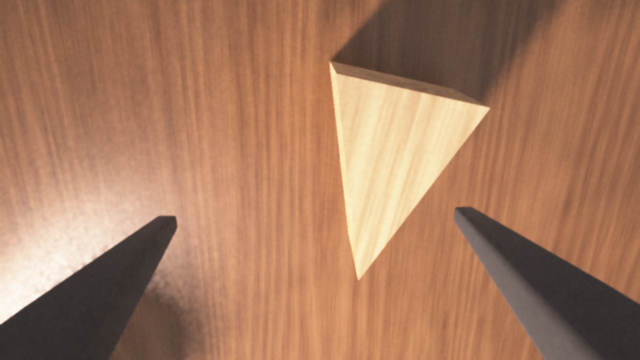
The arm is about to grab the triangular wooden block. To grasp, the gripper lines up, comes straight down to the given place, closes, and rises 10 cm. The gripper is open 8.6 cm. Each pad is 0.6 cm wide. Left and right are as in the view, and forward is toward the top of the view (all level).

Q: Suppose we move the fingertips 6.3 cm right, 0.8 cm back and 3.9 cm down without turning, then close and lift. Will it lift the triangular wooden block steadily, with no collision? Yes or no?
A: No

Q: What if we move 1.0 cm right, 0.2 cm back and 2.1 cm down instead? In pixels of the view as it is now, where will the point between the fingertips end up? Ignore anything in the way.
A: (343, 197)

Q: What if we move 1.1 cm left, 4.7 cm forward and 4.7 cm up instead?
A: (257, 92)

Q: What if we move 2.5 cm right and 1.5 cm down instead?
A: (387, 197)

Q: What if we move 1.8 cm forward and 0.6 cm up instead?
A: (317, 171)
